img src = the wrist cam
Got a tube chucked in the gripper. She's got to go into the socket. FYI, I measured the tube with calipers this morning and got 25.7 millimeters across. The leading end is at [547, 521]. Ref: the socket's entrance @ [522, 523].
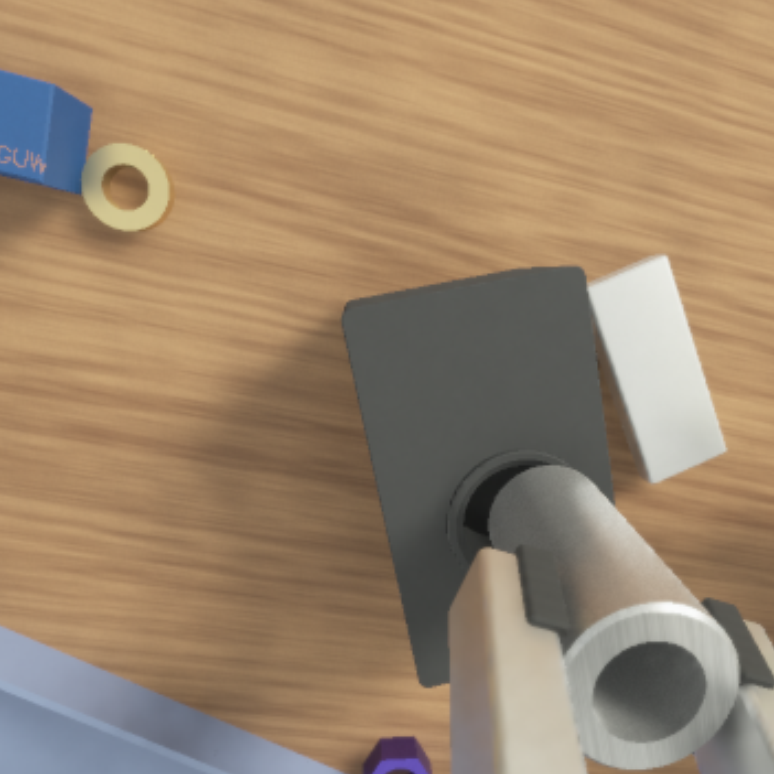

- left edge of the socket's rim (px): [465, 526]
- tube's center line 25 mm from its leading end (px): [581, 579]
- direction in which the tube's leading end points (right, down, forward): [-0.08, -0.23, 0.97]
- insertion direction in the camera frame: [-0.13, -0.20, 0.97]
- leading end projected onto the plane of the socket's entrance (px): [536, 508]
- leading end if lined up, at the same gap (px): [531, 538]
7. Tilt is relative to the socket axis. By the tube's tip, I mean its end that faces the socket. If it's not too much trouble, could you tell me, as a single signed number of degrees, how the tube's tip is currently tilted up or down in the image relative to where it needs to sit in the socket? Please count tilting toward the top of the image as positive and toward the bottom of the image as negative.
+2°
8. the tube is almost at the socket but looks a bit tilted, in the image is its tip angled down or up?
its tip is angled up.
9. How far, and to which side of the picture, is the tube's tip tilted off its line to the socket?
3° to the right
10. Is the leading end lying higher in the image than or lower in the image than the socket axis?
higher
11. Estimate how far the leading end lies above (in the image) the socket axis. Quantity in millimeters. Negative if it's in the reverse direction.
4
